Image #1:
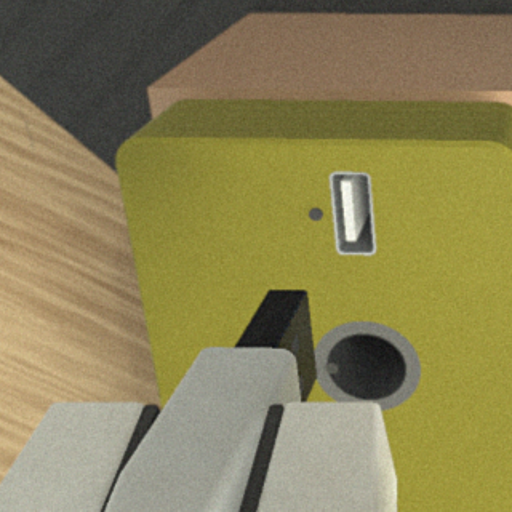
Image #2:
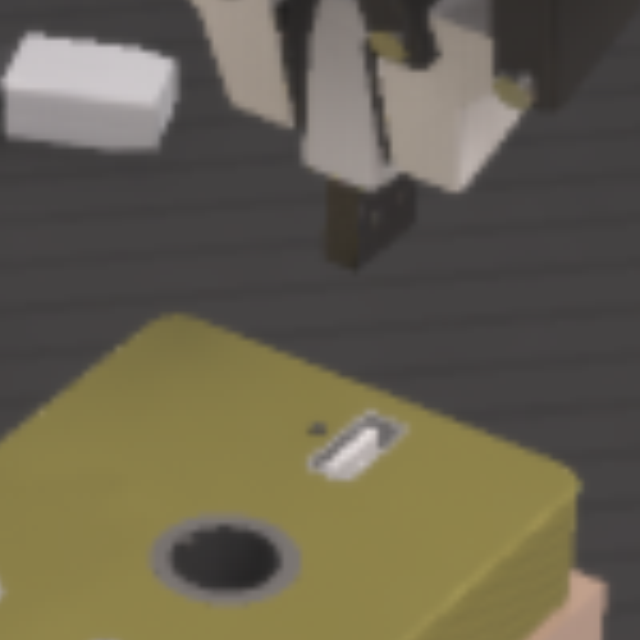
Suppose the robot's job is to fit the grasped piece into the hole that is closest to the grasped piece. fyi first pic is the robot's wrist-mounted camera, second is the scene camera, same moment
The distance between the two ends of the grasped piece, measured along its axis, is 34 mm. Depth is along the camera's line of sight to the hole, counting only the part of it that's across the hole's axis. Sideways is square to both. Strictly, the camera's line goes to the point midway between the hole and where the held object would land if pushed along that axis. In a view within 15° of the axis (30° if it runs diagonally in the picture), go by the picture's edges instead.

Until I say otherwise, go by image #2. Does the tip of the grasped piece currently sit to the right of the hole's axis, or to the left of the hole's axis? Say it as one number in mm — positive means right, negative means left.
0.1
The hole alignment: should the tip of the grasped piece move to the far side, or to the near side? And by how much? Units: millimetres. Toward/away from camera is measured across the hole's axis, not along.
Far side, 0.3 mm
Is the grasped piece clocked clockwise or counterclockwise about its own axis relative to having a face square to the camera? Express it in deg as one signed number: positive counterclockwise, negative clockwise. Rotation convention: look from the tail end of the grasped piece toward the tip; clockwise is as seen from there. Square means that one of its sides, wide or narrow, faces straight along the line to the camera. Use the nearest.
-31.3
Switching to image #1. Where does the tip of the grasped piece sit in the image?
x=293, y=333
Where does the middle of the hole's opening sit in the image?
x=353, y=214
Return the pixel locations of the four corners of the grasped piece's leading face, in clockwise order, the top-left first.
x=268, y=288, x=308, y=288, x=318, y=377, x=279, y=377
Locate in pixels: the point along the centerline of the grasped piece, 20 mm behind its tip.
x=226, y=465
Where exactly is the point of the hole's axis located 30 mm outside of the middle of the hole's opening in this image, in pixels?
x=286, y=342
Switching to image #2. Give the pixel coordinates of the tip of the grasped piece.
x=369, y=242
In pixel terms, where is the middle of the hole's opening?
x=357, y=447
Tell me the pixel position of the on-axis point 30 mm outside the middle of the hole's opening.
x=369, y=227
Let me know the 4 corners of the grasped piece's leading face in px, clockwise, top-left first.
x=321, y=260, x=381, y=211, x=415, y=224, x=356, y=273
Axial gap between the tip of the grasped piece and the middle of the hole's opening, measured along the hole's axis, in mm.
28.2 mm
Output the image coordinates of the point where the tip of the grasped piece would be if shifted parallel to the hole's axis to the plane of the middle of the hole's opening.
x=357, y=448
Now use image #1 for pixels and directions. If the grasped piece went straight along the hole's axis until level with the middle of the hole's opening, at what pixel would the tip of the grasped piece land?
x=354, y=215
